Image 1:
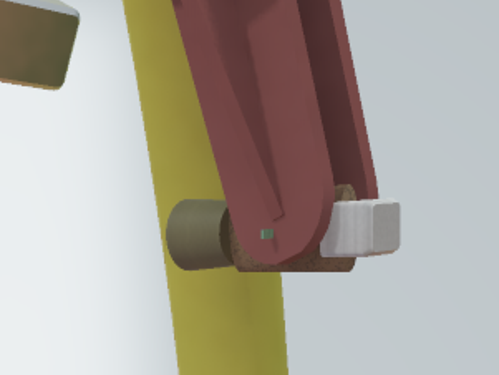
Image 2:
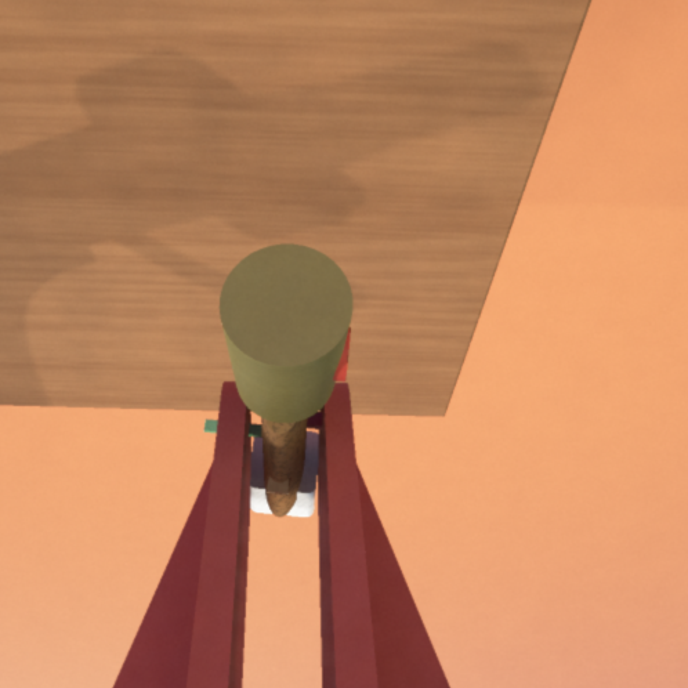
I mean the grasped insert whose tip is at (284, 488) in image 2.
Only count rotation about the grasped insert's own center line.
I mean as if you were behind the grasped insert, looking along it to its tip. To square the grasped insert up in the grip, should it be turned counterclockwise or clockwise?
counterclockwise
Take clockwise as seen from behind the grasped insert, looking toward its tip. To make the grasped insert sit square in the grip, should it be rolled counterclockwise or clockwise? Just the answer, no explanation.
counterclockwise
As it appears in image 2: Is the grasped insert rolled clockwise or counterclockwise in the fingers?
clockwise
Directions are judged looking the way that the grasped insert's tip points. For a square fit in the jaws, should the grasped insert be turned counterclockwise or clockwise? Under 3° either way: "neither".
counterclockwise
